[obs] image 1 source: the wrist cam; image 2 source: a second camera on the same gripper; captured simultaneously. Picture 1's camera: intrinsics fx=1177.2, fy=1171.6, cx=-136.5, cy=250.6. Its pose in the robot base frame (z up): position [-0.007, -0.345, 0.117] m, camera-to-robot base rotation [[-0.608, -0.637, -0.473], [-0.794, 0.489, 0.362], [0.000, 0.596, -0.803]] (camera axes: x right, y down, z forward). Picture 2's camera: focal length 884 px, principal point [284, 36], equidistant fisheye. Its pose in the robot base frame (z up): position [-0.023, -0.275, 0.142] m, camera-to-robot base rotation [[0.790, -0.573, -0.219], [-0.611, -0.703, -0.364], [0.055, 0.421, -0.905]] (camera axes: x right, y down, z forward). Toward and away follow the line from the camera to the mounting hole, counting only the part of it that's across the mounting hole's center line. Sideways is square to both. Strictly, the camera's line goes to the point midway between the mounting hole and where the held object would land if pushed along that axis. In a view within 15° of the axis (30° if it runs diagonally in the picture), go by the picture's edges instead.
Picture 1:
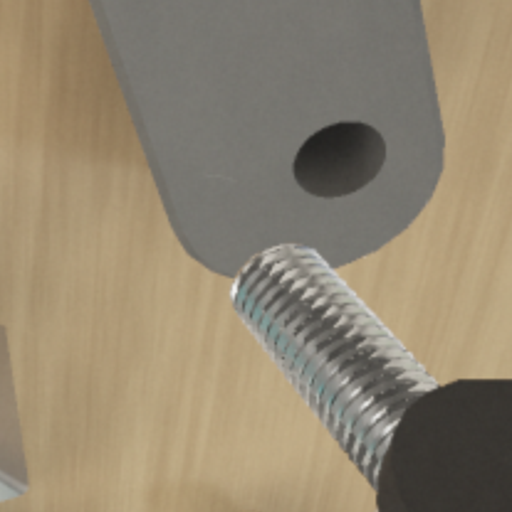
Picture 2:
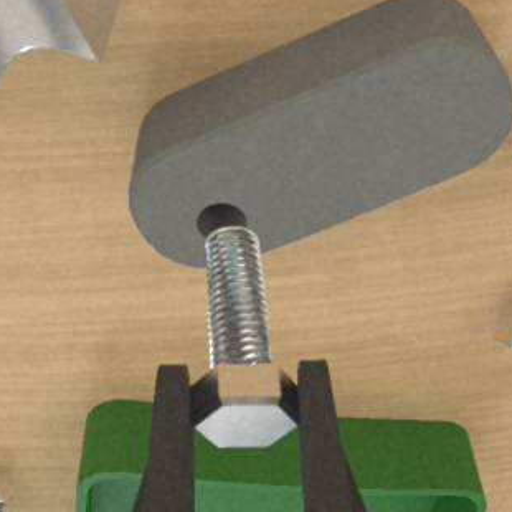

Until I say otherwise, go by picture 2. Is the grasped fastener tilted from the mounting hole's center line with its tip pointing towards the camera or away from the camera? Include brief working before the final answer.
Tip at [232, 242]
30 mm back along its center line: [246, 426]
If it were straight, that would be at [234, 398]
The difference has a component of 32.1 px away from the camera
At about 5.33 px/mm, that's 32.1 / 5.33 = 6.0 mm
Its rear end leans asin(6.0 / 30) = 12° that way, so its tip points towards the camera
Answer: Towards
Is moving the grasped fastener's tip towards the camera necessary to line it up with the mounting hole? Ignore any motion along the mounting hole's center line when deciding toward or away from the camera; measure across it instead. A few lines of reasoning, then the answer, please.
Picture 2: tip at [232, 242], mounting hole at [221, 223]
Picture 1: tip at [273, 280], mounting hole at [339, 160]
Let g be the gap along the axis, d the offset away from picture 2's camera, and s the offset to the right in picture 2
s ≈ 1.6 mm
In picture 2 it looks 2.7 mm out along the axis: 0.6 g + 0.8 d - 0.01 s = 2.7
In picture 1 it looks -8.9 mm across the axis (right is positive): 0.77 d + 0.63 s = -8.9
Solving: g = 21.7 mm, d = -12.9 mm
Answer: No
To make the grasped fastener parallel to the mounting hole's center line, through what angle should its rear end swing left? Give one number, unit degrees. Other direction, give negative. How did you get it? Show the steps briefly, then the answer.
Tip at [232, 242]
30 mm back along its center line: [246, 426]
If it were straight, that would be at [234, 398]
The difference has a component of 12.1 px right
At about 8.41 px/mm, that's 12.1 / 8.41 = 1.4 mm
Its rear end leans asin(1.4 / 30) = 3° that way, so its tip points left
Answer: 3
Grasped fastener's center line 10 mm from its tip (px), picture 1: [339, 357]
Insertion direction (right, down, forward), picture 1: [0.00, -0.60, 0.80]
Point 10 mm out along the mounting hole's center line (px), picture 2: [221, 260]
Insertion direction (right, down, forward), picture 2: [-0.06, -0.42, 0.91]
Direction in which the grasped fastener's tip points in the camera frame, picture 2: [-0.10, -0.59, 0.80]
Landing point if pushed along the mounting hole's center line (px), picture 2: [231, 160]
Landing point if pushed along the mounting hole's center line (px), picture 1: [210, 141]
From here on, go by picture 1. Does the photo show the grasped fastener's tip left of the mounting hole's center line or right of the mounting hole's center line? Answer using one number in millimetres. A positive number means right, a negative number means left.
-9.5
